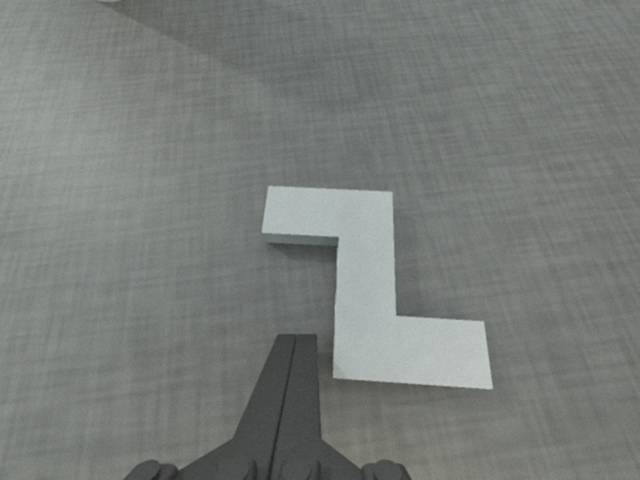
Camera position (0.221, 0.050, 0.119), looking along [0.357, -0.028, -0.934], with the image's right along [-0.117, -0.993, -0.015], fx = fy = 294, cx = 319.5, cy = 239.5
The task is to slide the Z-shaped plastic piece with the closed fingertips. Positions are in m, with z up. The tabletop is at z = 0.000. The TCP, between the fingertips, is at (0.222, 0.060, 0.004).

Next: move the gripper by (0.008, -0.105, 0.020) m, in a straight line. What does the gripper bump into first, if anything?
The Z-shaped plastic piece

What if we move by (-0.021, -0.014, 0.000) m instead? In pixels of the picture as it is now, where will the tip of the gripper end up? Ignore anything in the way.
(344, 414)
